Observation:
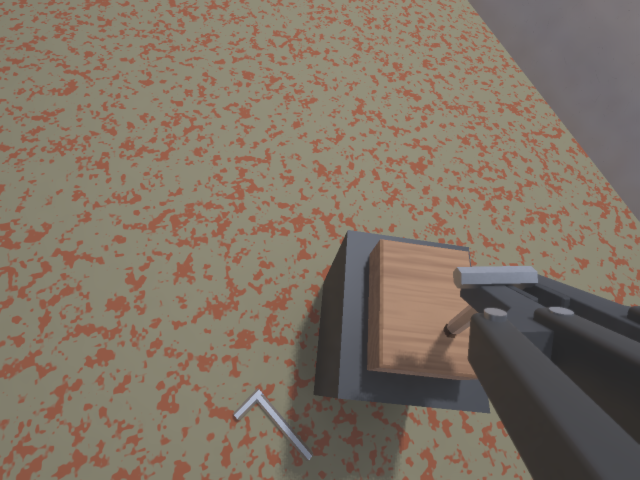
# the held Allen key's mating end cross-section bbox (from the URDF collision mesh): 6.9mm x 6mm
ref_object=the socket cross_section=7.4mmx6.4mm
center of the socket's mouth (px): (450, 330)
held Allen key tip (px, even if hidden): (453, 327)
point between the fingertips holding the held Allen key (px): (496, 284)
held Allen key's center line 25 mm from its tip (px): (475, 310)
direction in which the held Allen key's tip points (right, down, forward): [0.00, 0.52, 0.85]
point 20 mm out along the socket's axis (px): (473, 323)
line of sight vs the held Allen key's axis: 27 deg
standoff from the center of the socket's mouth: 3 mm
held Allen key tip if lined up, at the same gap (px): (453, 329)
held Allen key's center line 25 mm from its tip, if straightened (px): (484, 317)
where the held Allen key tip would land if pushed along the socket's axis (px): (450, 328)
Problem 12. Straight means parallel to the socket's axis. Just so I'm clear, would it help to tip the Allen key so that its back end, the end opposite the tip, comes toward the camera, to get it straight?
No
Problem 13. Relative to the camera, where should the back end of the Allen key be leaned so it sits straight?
Away from the camera
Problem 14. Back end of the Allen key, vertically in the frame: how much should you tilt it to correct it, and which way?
8°, down
